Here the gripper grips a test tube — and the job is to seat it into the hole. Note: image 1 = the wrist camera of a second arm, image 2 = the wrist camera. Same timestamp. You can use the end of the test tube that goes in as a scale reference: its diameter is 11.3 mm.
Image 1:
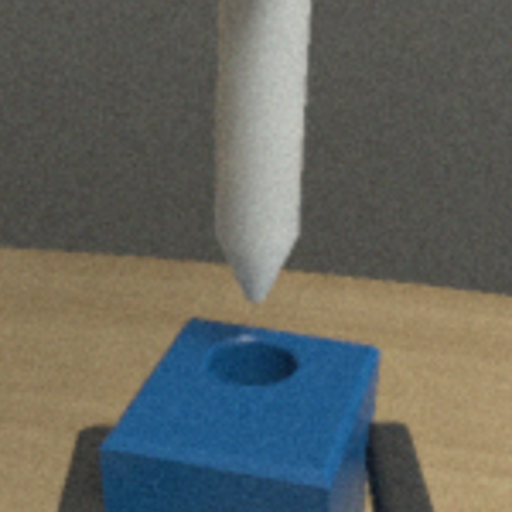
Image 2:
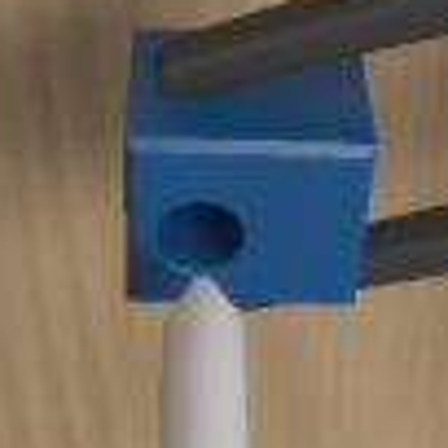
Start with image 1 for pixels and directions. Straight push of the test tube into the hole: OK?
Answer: Yes. It's lined up and straight, so push it straight in.

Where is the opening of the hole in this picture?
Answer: (252, 360)

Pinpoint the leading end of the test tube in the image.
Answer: (255, 297)

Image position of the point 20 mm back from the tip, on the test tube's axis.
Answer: (258, 165)

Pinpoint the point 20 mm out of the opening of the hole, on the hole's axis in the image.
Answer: (255, 236)

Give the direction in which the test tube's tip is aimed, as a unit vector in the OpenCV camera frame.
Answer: [-0.06, 0.78, 0.63]

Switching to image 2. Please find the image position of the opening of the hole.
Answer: (198, 239)

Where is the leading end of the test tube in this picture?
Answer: (202, 283)

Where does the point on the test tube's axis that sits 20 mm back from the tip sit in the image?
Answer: (203, 379)

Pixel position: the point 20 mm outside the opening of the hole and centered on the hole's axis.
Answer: (198, 327)

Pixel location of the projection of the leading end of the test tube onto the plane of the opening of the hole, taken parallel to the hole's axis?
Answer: (202, 237)

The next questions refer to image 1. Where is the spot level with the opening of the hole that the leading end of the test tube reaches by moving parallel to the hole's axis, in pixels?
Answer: (253, 362)
